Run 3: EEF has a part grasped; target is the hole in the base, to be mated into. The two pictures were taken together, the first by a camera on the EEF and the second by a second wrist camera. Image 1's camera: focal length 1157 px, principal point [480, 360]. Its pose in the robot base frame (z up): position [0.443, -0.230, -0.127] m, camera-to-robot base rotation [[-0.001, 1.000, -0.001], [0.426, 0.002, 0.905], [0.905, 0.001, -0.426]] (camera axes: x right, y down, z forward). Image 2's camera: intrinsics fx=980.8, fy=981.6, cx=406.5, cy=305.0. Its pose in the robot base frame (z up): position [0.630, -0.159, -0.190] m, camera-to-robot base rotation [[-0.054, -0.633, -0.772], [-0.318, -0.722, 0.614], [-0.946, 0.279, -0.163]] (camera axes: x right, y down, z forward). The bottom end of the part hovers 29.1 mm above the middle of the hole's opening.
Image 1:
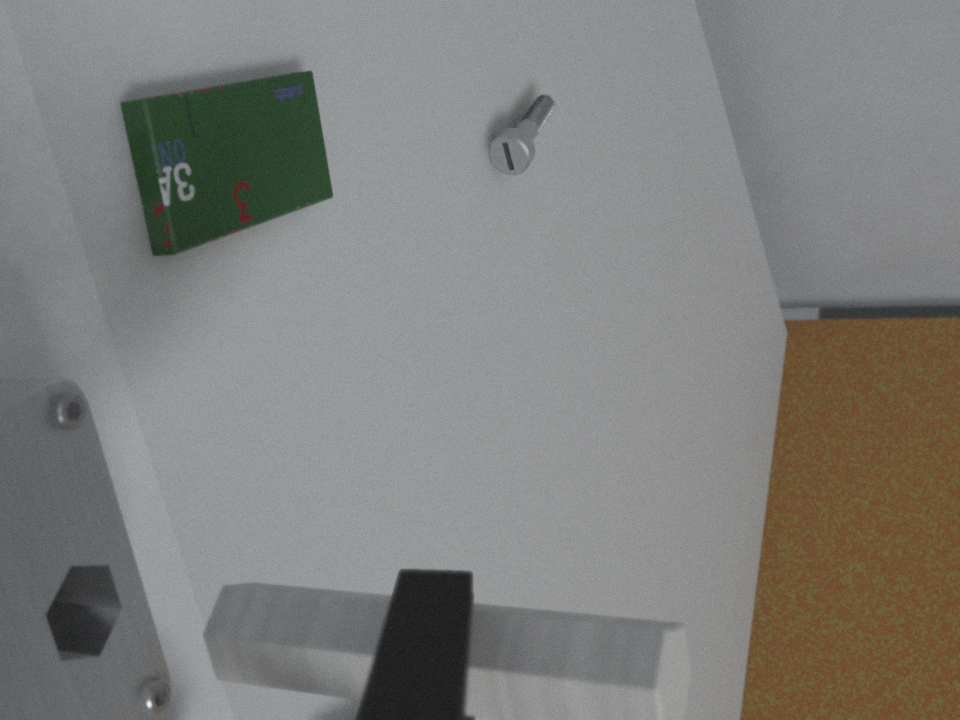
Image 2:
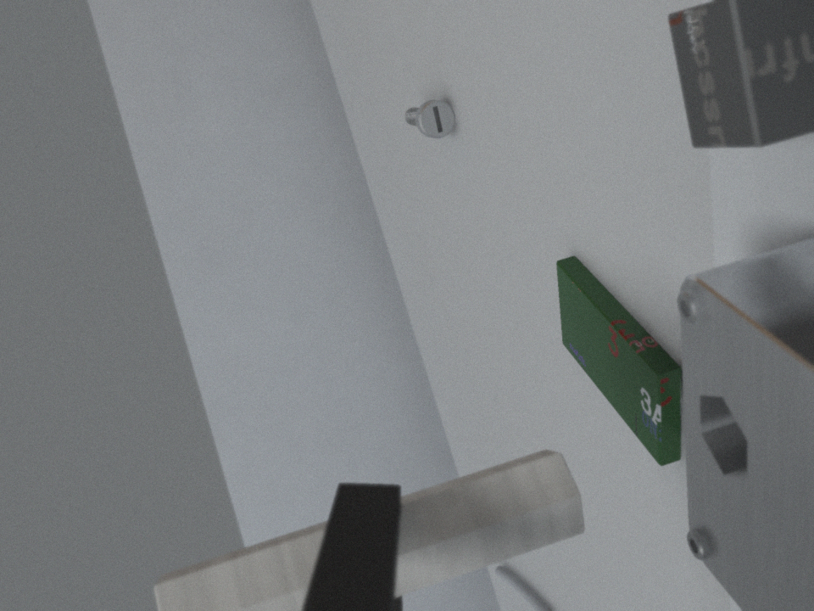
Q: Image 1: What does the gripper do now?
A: It's lined up and straight, so push it straight in.
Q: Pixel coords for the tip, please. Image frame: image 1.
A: [233, 629]
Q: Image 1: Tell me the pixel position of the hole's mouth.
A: [85, 611]
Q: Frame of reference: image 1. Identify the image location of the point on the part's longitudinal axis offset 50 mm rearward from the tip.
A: [545, 666]
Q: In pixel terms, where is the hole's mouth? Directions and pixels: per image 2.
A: [722, 436]
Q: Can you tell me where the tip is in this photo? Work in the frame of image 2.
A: [566, 489]
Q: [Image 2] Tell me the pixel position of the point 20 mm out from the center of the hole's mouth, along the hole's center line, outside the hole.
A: [616, 472]
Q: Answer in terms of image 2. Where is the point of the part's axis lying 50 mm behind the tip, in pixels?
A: [276, 586]
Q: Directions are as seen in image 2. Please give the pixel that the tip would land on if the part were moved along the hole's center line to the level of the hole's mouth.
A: [722, 436]
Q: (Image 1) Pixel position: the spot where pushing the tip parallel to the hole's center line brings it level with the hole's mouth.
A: [85, 611]
